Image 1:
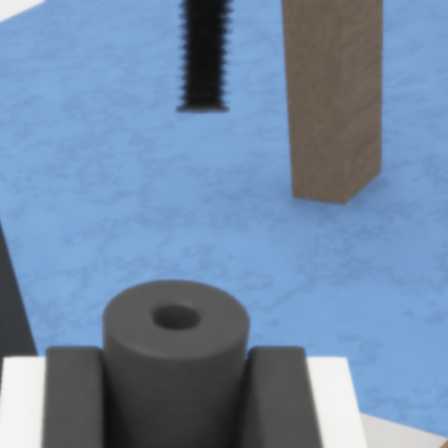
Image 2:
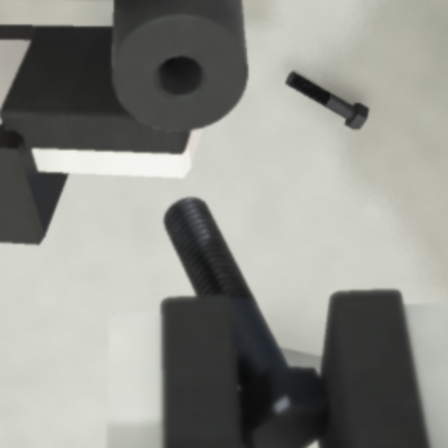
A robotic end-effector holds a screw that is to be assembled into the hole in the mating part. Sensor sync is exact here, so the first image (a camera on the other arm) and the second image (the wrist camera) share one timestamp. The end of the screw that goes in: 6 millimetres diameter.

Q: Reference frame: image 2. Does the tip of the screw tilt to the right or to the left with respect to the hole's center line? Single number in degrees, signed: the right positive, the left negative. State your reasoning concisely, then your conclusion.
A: Tip at (185, 215)
30 mm back along its center line: (272, 393)
If it were straight, that would be at (191, 411)
The difference has a component of 80.7 px to the right
At about 9.37 px/mm, that's 80.7 / 9.37 = 8.6 mm
Its tail end leans asin(8.6 / 30) = 17° that way, so its tip points to the left
Answer: -17

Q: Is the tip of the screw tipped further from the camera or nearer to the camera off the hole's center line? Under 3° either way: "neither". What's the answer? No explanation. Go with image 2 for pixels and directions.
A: neither

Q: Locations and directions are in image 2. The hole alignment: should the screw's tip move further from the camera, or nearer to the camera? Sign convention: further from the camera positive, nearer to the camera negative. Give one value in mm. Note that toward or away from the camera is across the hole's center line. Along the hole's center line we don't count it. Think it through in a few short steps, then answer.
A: Image 2: tip at (185, 215), hole at (180, 78)
Image 1: tip at (202, 111), hole at (176, 314)
Let g be the gap along the axis, d the offset away from image 2's camera, and s the offset to the right in image 2
s ≈ 0.1 mm
In image 2 it looks 15.9 mm out along the axis: 0.59 g + 0.81 d = 15.9
In image 1 it looks 21.4 mm out along the axis: 0.85 g + 0.52 s = 21.4
Solving: g = 25.1 mm, d = 1.3 mm
Answer: -1.3
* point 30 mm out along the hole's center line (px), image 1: (192, 62)
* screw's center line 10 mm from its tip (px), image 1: (206, 6)
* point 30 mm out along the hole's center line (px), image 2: (185, 236)
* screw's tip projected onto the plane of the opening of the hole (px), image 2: (181, 86)
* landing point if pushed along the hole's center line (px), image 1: (187, 314)

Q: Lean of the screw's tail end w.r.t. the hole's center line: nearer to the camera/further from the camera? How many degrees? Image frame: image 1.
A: 17° further

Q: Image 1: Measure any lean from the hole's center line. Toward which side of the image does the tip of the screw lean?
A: Right

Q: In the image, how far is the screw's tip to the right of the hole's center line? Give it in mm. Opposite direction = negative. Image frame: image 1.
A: +1.3

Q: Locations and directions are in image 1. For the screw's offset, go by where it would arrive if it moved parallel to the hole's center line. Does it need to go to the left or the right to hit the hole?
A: left
